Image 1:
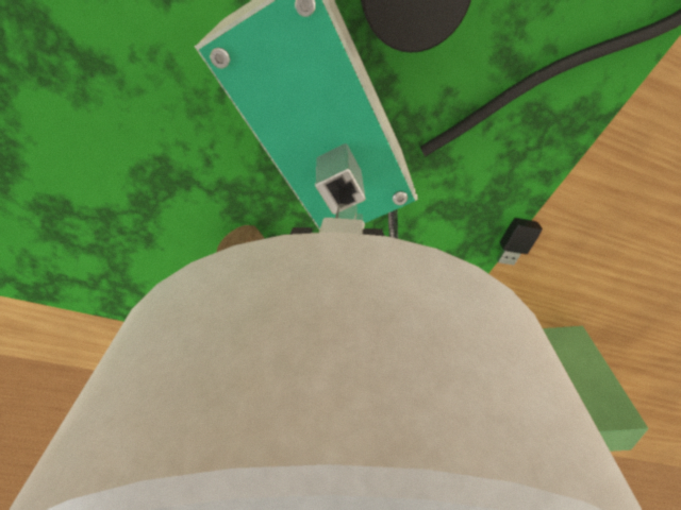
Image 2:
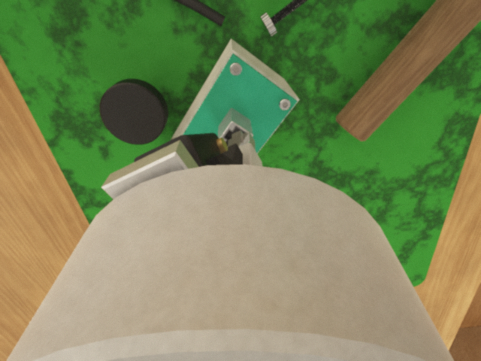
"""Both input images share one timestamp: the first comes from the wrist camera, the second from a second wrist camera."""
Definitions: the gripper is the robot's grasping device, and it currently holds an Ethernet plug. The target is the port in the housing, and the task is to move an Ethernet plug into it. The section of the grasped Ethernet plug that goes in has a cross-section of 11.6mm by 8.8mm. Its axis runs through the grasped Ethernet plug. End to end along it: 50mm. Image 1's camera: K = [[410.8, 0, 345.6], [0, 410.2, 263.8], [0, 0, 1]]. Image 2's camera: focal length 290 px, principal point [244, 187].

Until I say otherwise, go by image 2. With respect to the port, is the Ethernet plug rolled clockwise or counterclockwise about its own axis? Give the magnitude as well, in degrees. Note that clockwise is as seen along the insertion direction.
clockwise, 28°
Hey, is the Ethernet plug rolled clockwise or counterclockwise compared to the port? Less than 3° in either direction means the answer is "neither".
clockwise
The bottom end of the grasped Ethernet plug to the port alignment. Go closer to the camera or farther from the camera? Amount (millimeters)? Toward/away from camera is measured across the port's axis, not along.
farther, 3.8 mm
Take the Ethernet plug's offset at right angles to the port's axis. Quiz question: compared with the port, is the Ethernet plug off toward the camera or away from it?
Toward it
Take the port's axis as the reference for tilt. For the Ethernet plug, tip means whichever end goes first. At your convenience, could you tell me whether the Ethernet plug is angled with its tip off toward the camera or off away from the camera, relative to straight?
Toward
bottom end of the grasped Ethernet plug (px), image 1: [347, 218]
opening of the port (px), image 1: [340, 193]
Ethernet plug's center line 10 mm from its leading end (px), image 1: [344, 231]
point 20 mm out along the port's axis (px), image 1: [342, 222]
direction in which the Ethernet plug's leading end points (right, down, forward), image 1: [0.10, -0.54, 0.84]
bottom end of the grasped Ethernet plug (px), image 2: [241, 140]
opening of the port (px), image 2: [235, 139]
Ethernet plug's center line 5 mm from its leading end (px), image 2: [241, 146]
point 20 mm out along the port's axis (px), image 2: [236, 155]
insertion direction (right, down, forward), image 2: [-0.05, -0.54, 0.84]
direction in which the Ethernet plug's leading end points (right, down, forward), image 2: [-0.01, -0.68, 0.73]
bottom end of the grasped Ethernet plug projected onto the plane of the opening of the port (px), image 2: [240, 132]
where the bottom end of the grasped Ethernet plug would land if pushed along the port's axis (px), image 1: [346, 203]
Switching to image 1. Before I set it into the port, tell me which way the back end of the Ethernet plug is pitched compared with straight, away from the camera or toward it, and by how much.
Toward the camera by 7°
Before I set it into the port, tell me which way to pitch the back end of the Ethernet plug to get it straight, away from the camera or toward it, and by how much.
Away from the camera by 7°
